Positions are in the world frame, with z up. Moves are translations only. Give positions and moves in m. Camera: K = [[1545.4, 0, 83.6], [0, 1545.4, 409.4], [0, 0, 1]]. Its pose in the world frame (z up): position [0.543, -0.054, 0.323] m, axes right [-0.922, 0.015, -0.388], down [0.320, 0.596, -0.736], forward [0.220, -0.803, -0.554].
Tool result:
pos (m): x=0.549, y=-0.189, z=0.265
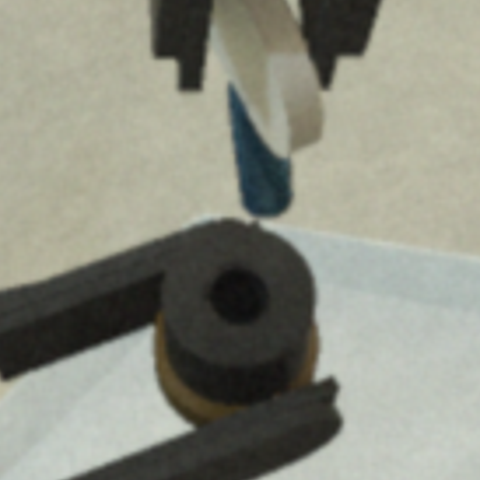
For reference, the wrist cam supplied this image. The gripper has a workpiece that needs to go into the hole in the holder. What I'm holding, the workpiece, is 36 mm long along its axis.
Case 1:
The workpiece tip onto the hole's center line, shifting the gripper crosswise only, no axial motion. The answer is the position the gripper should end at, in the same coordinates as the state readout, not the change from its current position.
x=0.553, y=-0.186, z=0.264
